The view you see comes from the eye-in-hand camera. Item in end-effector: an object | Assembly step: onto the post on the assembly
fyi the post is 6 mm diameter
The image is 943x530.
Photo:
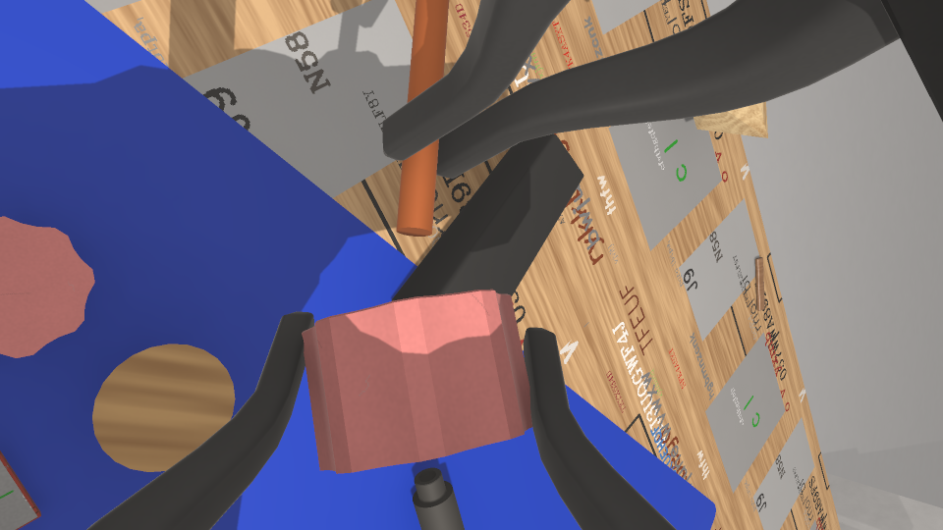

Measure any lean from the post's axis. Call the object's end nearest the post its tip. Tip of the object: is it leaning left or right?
Left.
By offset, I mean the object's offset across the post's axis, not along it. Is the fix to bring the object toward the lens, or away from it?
Toward the lens, 3 mm.
